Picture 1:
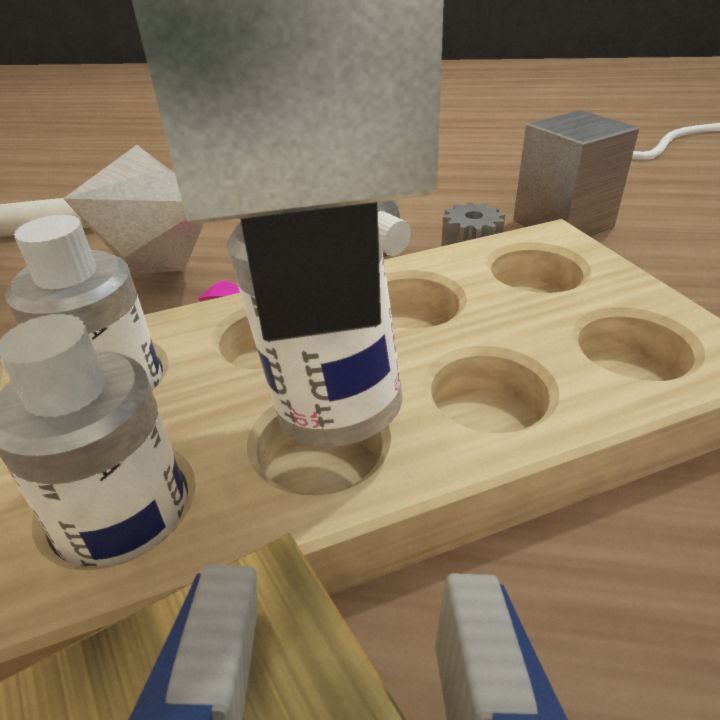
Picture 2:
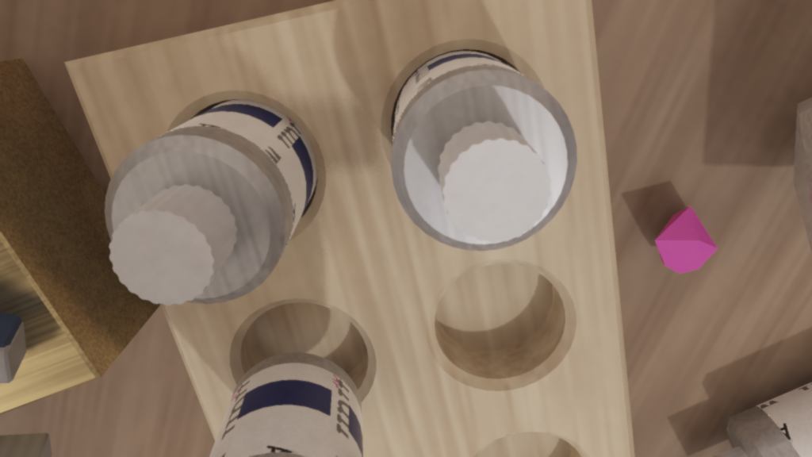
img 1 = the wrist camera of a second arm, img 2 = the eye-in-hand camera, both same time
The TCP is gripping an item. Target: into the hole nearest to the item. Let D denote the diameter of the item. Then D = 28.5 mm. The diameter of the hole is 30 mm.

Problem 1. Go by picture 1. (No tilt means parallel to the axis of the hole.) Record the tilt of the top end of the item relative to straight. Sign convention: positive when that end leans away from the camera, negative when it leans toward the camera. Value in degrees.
5°
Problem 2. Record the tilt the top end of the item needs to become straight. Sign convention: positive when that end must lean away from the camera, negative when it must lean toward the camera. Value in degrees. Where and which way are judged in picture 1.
-5°
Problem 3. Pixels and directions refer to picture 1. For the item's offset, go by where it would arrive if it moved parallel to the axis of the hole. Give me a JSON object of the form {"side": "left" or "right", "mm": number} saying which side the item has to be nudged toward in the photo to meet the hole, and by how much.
{"side": "left", "mm": 6}
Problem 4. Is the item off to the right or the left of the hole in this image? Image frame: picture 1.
The right
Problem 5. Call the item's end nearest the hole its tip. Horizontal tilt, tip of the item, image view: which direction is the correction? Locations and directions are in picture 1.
Left
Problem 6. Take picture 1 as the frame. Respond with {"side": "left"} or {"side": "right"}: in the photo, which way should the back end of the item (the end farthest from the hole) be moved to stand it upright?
{"side": "right"}
